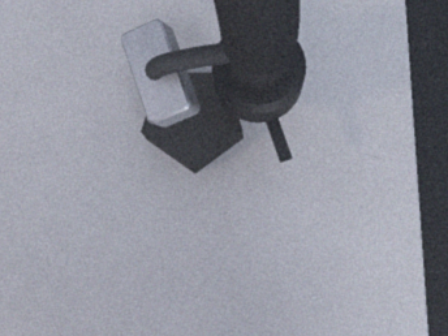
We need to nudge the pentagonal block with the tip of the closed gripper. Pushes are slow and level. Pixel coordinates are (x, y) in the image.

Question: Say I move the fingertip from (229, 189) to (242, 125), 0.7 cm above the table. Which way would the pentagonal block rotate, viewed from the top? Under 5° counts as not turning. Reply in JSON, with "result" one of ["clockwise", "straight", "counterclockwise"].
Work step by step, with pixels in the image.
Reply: In the image, it goes mostly up.
The center of mass is at (193, 119).
The push's line passes right of the center of mass.
Pushing up, right of the center of mass, turns it counterclockwise.
Answer: {"result": "counterclockwise"}
